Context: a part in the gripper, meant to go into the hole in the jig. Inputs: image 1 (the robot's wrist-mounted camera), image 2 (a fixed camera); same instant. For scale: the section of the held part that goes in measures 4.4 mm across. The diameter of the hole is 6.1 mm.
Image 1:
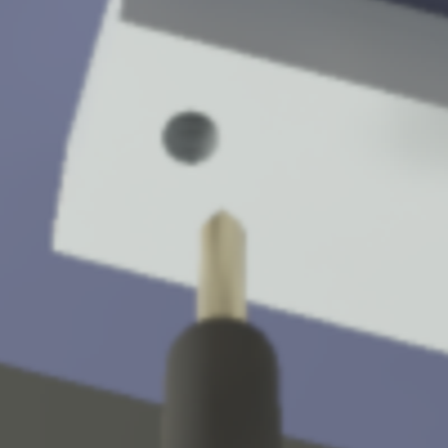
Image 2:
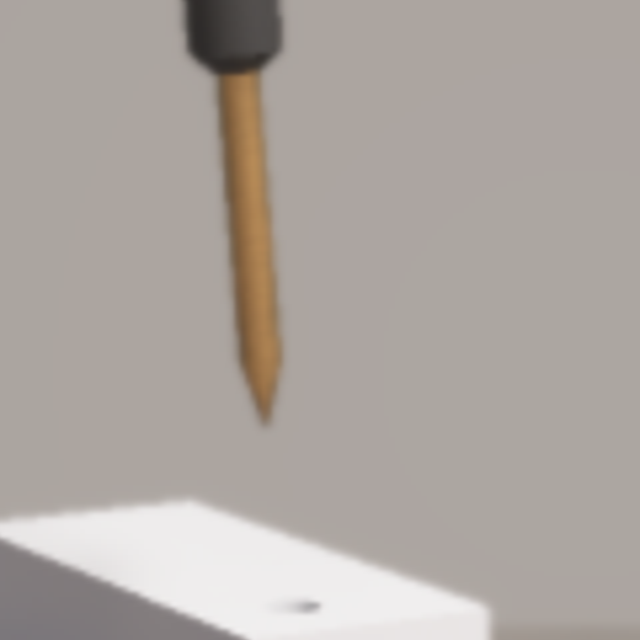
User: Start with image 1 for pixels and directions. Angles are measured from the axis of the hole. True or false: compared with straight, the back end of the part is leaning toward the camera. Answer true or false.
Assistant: true

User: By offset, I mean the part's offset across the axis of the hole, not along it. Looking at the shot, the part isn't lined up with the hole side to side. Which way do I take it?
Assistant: Left
